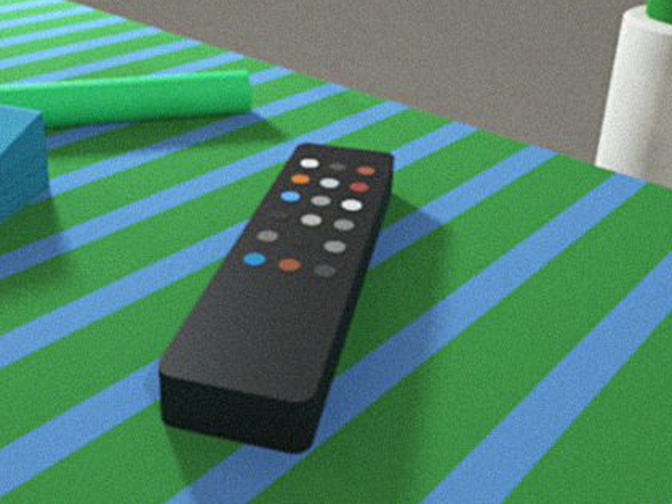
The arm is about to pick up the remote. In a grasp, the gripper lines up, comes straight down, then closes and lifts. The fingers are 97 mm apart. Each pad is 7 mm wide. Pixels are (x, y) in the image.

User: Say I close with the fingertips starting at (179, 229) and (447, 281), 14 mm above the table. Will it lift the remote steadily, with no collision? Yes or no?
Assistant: Yes
